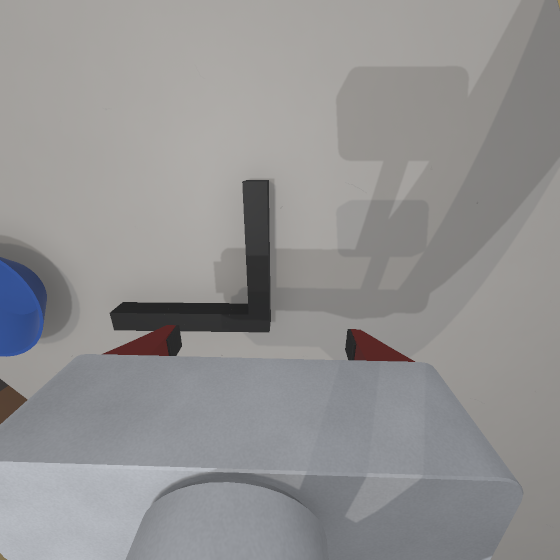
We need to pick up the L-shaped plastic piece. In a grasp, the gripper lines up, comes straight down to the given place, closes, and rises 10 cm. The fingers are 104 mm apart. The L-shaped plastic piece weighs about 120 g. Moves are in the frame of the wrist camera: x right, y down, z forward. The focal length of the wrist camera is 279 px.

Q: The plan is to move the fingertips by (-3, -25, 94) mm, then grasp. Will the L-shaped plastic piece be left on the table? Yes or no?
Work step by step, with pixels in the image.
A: Open fingertips: (212, 290) and (319, 292)
Their height above the table: 17 mm
Way in: clear.
The fingers overlap it by 7 mm from their tips.
Width at the pads: 19 mm
Once gripped, the pads press on it head-on.
Weight: about 120 g
Center of mass: (220, 289), 39 mm horizontally from the middle of where it's gripped
The pads can hold that.
Answer: No
